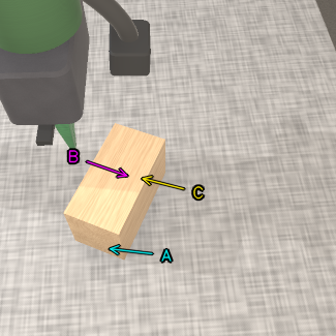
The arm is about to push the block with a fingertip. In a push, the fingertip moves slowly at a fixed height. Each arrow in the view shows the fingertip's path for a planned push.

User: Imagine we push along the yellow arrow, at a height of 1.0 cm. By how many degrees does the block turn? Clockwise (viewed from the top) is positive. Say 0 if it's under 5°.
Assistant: -20
